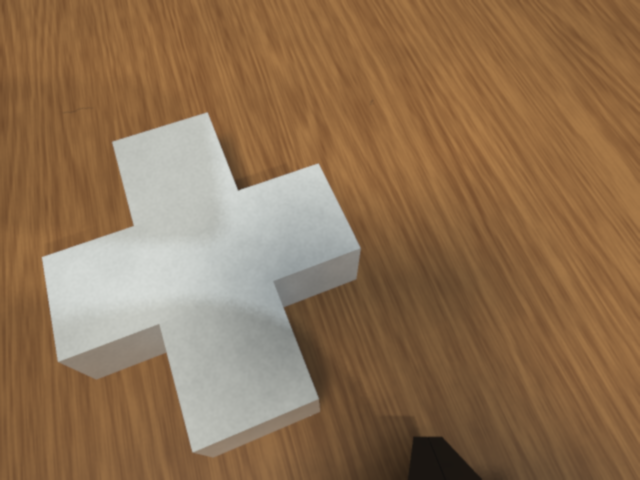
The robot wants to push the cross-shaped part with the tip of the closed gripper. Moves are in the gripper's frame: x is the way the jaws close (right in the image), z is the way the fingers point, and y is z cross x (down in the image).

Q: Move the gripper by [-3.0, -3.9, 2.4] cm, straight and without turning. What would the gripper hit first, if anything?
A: The cross-shaped part
